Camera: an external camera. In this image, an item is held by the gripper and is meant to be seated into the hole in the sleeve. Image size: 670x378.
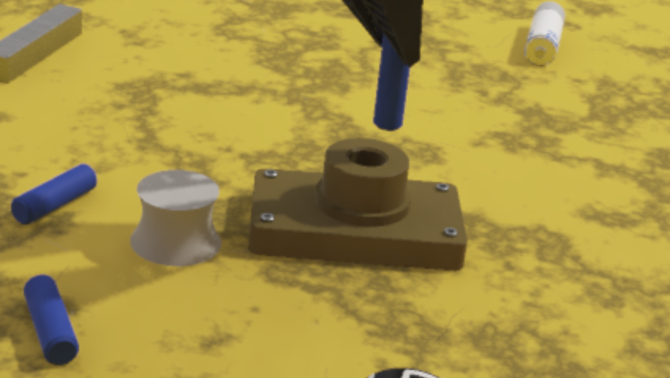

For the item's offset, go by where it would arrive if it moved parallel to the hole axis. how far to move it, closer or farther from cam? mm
closer, 3 mm
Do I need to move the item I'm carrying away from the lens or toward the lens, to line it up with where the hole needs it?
I need to move it toward the lens.
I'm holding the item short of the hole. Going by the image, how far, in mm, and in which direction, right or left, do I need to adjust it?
5 mm, left
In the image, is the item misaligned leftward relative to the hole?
No
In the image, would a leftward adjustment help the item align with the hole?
Yes
